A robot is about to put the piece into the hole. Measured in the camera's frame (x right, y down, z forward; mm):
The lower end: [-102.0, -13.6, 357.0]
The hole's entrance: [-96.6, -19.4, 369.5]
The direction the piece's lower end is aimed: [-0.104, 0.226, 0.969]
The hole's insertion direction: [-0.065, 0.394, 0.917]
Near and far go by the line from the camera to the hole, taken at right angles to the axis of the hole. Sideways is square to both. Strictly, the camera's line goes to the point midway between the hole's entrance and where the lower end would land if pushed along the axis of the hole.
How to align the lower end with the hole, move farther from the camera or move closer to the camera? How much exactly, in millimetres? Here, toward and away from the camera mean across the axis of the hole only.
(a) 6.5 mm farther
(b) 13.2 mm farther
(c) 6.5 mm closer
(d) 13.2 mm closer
a
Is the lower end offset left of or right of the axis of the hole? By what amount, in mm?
Left, 9.9 mm
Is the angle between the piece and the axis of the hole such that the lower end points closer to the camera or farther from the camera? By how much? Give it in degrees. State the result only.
Farther, 10.1 degrees
